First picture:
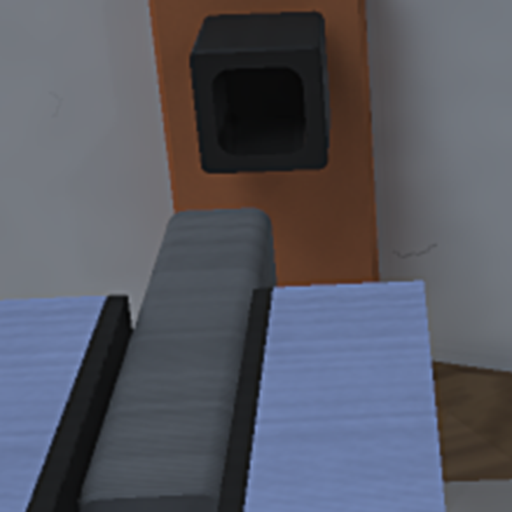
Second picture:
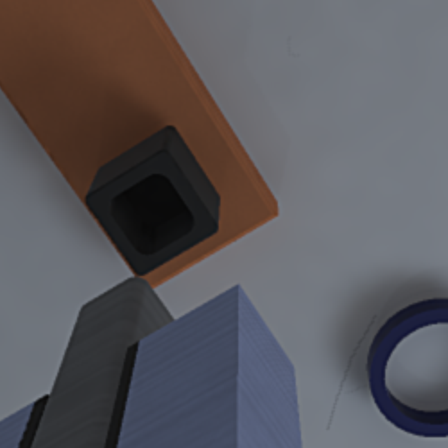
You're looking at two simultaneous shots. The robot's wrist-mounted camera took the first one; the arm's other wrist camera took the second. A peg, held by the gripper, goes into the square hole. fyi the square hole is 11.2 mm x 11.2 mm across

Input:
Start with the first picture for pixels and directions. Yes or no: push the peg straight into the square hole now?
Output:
No. Shift the peg 1 mm to the right. Then guide it straight in.
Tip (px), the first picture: (223, 255)
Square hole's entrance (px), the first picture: (259, 112)
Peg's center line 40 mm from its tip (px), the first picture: (171, 491)
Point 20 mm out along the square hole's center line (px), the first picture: (247, 169)
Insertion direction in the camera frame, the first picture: [-0.06, -0.45, 0.89]
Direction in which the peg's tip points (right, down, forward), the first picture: [-0.06, -0.45, 0.89]
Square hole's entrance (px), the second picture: (152, 215)
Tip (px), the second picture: (130, 321)
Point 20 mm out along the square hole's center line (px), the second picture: (141, 257)
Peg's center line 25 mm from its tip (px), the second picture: (107, 417)
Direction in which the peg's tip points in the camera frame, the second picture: [-0.06, -0.45, 0.89]
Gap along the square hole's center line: 44 mm
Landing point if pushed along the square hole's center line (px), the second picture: (155, 214)
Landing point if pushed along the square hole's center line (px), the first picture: (254, 110)
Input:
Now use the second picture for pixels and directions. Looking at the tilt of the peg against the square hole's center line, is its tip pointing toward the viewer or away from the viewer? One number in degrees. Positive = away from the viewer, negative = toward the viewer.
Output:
0
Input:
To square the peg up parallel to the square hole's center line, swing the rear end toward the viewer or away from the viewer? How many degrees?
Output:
0°
